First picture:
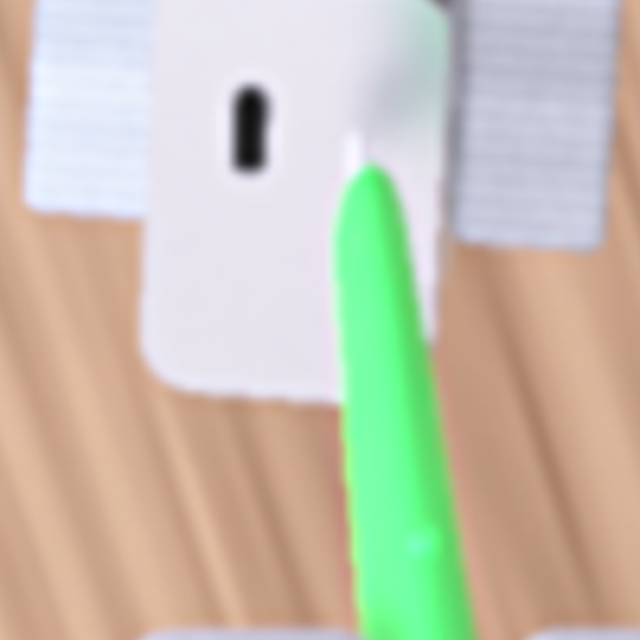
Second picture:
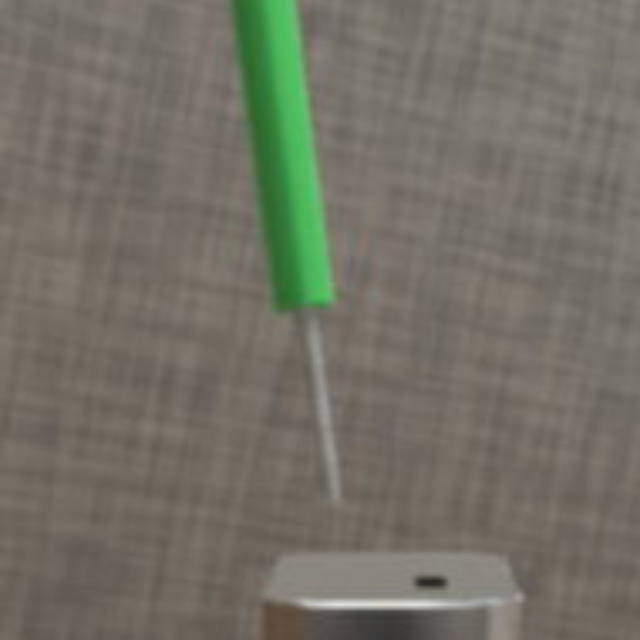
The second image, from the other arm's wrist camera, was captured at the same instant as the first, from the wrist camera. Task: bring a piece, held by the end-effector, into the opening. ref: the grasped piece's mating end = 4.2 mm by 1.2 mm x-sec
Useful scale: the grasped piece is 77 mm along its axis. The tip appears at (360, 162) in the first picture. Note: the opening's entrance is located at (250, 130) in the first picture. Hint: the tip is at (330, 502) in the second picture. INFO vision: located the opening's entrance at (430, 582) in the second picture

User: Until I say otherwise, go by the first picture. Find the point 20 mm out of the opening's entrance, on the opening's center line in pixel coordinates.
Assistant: (201, 254)

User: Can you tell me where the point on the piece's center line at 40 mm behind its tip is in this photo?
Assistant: (402, 511)

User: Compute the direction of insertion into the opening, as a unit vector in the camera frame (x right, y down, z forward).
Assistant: [0.07, -0.26, 0.96]

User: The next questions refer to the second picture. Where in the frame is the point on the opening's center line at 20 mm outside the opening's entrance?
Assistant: (430, 261)

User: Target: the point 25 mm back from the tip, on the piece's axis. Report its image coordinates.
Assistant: (276, 105)

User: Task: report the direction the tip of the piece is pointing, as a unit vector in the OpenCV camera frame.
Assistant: [0.13, 0.99, 0.00]

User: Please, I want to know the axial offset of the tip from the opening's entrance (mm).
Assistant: 5 mm

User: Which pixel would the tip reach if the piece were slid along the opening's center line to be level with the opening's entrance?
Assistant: (330, 582)

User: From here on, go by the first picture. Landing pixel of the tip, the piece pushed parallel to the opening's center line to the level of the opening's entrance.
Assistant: (368, 134)

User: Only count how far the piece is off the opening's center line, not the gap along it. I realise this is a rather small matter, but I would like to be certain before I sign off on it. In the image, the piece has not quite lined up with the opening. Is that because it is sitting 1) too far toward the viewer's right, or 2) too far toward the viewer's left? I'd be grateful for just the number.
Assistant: 1

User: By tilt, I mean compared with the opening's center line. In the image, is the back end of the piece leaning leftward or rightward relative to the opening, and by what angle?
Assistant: Rightward, 8.3°

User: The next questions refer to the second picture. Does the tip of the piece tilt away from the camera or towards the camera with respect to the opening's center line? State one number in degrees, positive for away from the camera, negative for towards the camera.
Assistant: -3.1

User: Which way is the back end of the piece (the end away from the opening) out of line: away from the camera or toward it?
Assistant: Away from the camera
